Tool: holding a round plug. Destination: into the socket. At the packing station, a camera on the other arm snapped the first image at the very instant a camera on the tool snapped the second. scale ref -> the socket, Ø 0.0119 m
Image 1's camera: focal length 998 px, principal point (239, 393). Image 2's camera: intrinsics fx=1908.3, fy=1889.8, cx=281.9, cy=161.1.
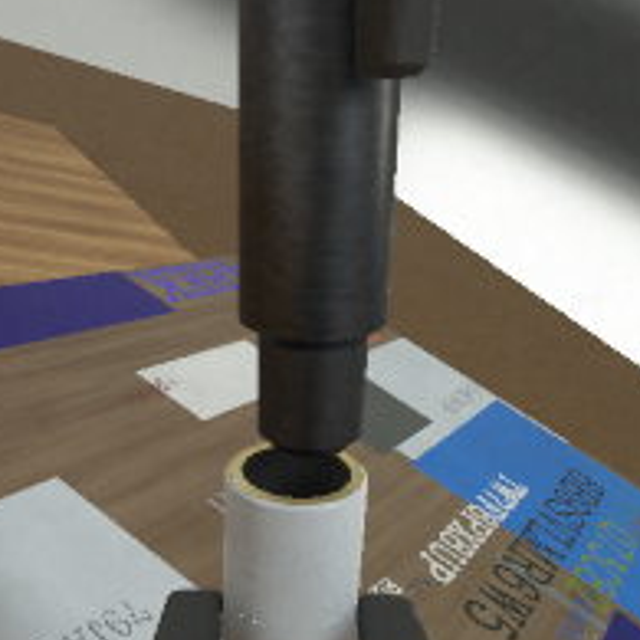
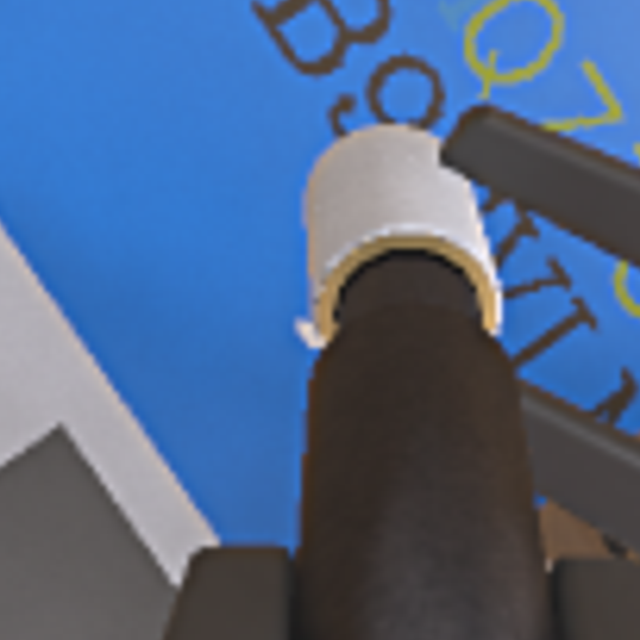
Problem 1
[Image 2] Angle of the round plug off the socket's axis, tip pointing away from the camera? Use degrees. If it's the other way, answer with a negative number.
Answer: 1
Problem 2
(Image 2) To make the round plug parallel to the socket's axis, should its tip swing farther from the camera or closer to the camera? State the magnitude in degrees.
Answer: closer, 1 degree
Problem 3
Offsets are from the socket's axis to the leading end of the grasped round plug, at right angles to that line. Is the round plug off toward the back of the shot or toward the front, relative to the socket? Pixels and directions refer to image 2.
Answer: Toward the front
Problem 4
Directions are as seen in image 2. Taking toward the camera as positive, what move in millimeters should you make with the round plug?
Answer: -1.5 mm
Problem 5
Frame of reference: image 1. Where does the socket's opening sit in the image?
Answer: (296, 471)
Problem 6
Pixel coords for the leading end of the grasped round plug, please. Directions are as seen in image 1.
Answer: (309, 442)
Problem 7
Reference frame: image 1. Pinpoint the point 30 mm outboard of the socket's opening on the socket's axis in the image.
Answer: (311, 196)
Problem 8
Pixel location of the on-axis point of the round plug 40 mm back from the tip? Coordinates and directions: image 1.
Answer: (320, 50)
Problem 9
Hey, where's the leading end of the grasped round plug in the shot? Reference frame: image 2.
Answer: (409, 313)
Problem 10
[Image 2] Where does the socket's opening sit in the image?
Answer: (407, 313)
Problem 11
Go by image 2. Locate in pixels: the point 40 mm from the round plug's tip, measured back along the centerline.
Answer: (421, 604)
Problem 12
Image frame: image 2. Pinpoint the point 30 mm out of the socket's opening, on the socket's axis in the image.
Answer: (440, 510)
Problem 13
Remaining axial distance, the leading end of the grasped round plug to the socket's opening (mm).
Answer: 3.1 mm
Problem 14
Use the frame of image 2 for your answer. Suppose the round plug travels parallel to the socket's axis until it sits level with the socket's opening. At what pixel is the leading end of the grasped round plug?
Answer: (406, 296)
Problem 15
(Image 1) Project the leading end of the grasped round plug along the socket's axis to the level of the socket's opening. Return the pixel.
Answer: (308, 467)
